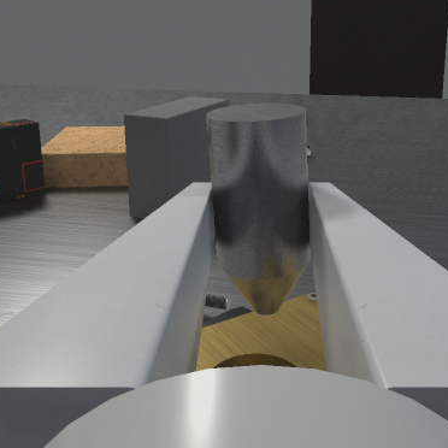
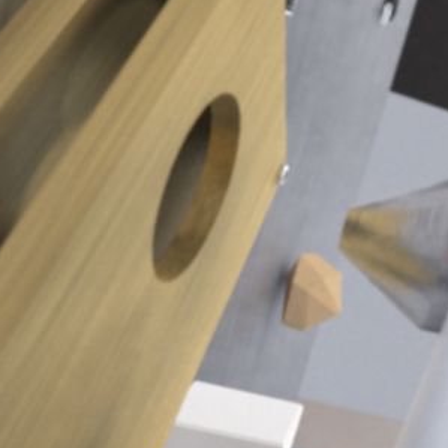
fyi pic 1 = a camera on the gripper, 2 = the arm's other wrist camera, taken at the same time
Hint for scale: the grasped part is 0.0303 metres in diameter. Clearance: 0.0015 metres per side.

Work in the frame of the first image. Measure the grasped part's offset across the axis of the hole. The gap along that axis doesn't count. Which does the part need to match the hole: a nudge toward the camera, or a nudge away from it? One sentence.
It needs a nudge toward the camera.
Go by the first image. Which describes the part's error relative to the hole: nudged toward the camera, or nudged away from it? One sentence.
It's nudged away from the camera.
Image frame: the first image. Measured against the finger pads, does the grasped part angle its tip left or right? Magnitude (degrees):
right, 3°
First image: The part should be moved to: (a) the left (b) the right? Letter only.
a
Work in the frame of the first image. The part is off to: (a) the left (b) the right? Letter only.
b
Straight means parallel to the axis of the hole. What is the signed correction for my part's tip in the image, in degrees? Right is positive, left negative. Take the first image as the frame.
-3°
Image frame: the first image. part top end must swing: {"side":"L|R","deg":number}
{"side":"R","deg":3}
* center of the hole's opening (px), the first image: x=255, y=382
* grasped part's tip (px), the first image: x=266, y=308
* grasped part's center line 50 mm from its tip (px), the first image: x=258, y=164
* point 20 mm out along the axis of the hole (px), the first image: x=255, y=328
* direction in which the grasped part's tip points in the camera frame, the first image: [0.05, 0.97, 0.26]
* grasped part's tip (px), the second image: x=344, y=229
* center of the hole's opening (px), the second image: x=201, y=187
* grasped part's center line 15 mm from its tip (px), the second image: x=422, y=248
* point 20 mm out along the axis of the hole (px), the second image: x=320, y=221
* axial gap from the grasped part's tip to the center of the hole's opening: 23.9 mm
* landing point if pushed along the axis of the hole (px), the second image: x=212, y=190
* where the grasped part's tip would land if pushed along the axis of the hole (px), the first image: x=266, y=371
